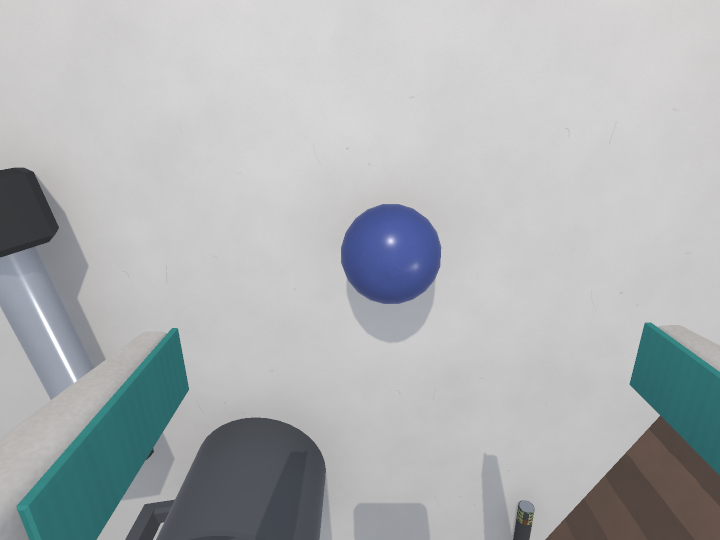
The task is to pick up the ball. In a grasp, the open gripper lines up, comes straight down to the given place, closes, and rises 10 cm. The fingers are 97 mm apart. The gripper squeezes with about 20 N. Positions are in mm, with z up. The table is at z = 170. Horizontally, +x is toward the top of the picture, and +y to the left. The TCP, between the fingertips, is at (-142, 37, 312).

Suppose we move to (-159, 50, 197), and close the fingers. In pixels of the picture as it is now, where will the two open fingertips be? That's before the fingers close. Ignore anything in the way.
(255, 260) and (454, 258)

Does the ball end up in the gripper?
Yes

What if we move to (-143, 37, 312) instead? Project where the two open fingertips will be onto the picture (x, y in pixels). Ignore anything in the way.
(184, 362) and (635, 356)

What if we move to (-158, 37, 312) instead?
(194, 421) and (619, 416)
